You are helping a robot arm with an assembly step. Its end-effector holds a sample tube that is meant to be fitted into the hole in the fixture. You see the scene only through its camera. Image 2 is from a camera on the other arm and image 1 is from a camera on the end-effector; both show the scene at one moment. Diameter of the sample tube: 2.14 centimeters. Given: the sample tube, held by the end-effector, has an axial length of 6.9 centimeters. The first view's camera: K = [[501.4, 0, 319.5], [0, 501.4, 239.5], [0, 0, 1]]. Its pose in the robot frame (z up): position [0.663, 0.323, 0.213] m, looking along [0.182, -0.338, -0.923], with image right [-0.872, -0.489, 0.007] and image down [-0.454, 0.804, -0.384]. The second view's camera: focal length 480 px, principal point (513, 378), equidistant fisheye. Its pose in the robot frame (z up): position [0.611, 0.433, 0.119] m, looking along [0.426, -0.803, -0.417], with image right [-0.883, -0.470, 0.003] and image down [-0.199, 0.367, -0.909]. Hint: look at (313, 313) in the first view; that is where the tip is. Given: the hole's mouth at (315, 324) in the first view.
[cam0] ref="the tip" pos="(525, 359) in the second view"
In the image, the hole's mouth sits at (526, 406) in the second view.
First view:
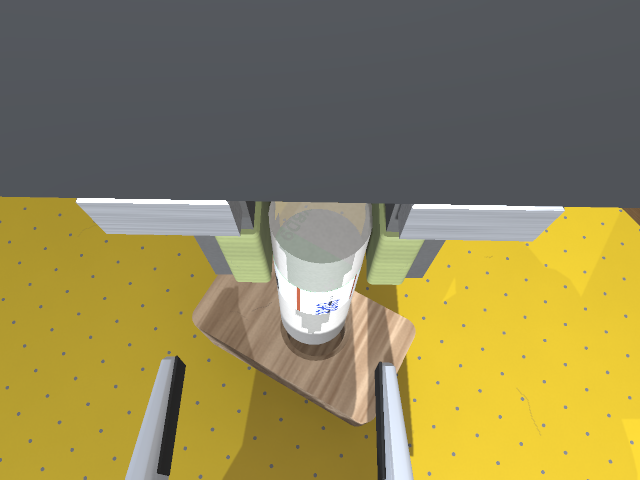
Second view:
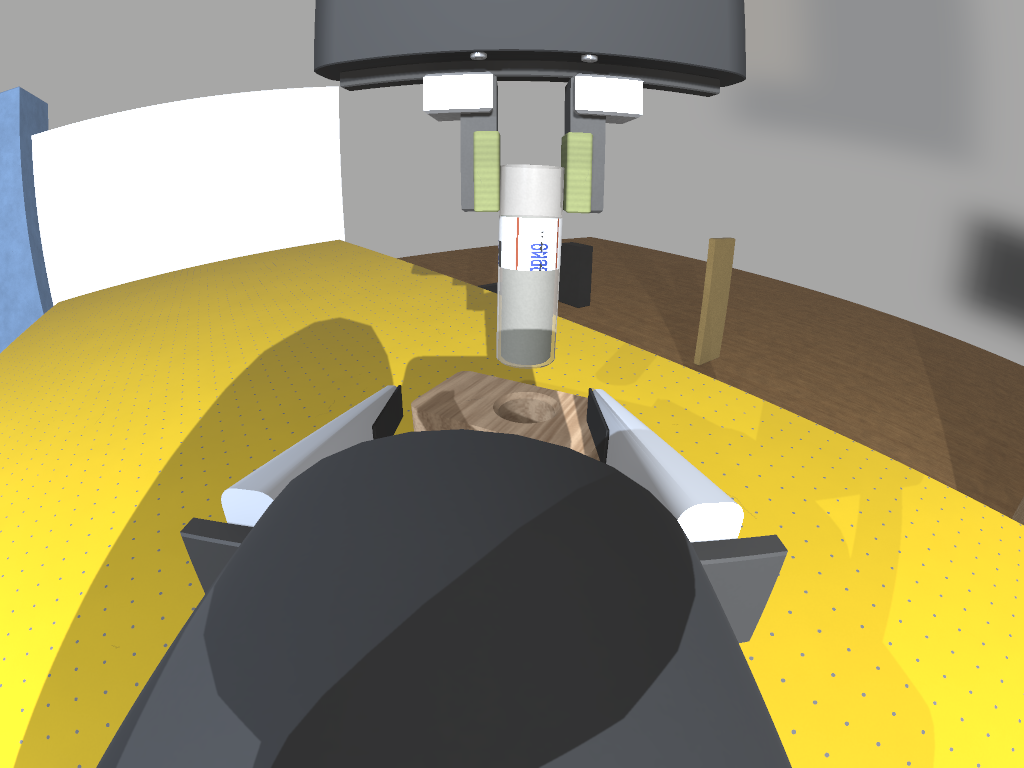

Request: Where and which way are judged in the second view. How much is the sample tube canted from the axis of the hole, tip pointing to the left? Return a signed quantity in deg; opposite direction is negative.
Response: 1

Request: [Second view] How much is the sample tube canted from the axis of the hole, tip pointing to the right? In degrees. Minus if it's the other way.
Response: -1

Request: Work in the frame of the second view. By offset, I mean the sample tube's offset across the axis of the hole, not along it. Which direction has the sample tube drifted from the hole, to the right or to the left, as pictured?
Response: It has drifted to the left.

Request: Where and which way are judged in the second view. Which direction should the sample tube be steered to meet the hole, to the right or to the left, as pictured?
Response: It should be steered to the right.

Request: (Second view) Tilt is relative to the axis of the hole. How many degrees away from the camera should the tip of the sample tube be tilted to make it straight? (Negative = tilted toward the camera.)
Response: 2°

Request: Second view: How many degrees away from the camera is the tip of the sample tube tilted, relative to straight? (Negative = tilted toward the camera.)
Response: -2°

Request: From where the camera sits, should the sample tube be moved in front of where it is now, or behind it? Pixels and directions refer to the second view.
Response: behind

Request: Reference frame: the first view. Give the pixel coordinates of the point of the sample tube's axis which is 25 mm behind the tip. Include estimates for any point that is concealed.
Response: (315, 287)

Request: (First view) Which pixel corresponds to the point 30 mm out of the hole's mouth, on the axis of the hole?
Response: (315, 302)

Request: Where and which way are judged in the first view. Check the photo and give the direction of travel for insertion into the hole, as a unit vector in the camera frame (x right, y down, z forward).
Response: [-0.01, 0.38, 0.92]

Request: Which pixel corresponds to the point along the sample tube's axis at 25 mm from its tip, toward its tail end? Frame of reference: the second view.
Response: (528, 292)

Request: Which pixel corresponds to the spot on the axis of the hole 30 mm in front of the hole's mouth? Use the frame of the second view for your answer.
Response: (527, 332)

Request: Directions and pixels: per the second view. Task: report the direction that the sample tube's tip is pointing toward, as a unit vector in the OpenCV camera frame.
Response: [-0.03, 0.93, 0.38]

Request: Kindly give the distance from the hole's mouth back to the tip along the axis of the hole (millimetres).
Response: 19.9

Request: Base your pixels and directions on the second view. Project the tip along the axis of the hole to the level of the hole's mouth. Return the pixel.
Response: (524, 407)

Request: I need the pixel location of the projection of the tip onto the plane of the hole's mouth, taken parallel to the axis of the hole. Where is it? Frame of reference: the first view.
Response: (313, 326)
